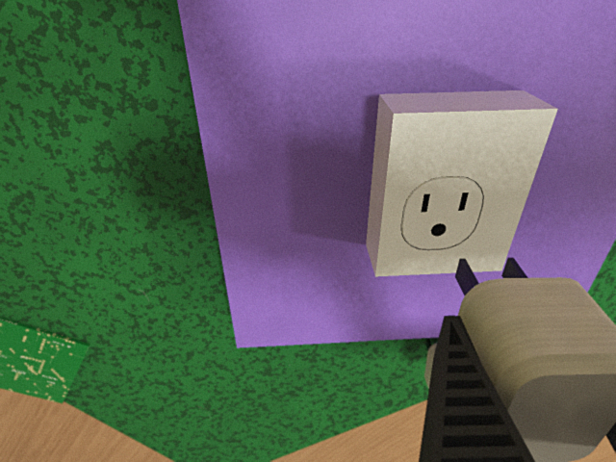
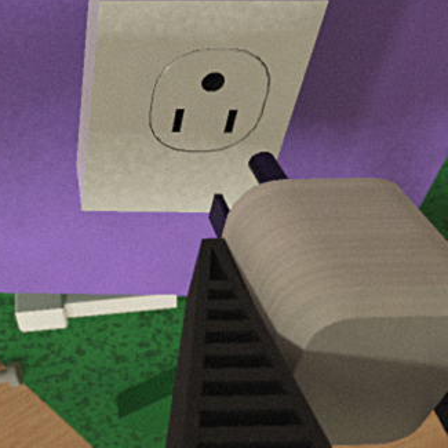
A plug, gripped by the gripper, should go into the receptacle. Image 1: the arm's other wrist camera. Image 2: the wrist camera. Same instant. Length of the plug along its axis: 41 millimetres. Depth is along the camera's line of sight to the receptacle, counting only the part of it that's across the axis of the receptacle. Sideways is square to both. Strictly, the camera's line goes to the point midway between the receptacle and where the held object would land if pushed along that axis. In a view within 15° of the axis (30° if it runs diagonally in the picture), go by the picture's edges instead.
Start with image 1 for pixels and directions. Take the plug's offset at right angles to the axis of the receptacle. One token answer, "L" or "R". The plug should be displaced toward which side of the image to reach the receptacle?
R
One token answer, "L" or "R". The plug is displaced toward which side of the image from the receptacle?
L
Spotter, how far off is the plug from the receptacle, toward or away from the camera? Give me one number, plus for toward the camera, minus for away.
-1.4 mm
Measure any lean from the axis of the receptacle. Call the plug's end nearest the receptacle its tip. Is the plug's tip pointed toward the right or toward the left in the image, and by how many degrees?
Toward the right, 2°
